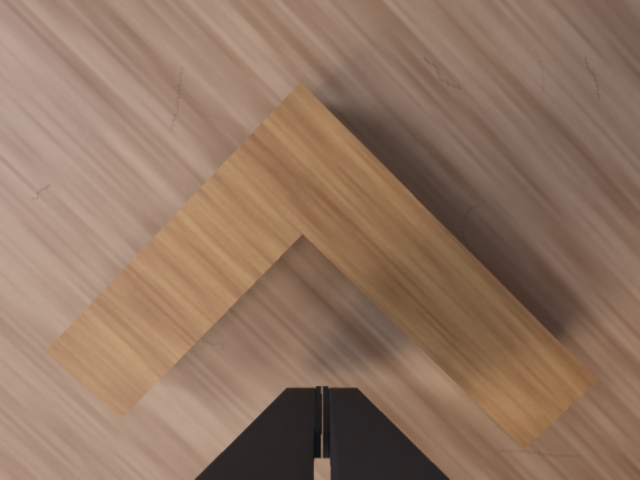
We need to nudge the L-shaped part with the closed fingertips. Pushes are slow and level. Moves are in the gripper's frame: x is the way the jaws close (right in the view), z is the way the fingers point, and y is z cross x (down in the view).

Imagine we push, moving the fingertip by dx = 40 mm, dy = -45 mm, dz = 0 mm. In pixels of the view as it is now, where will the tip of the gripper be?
[475, 228]

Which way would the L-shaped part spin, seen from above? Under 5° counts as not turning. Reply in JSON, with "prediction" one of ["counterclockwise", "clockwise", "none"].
{"prediction": "counterclockwise"}
